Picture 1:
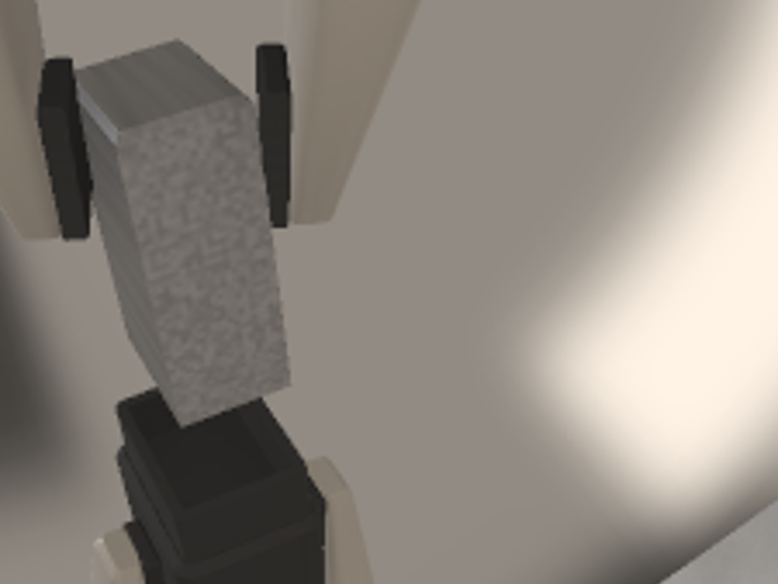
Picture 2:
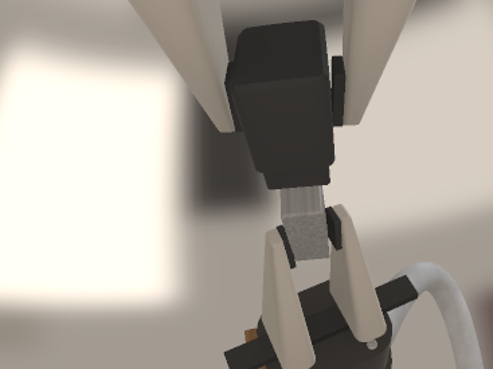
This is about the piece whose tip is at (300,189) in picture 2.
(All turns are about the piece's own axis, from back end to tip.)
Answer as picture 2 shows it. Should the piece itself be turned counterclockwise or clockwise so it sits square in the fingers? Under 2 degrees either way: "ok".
Counterclockwise
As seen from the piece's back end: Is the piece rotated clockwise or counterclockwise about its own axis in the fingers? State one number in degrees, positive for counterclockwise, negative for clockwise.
+21
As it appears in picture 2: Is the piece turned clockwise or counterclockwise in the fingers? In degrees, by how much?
21 degrees clockwise
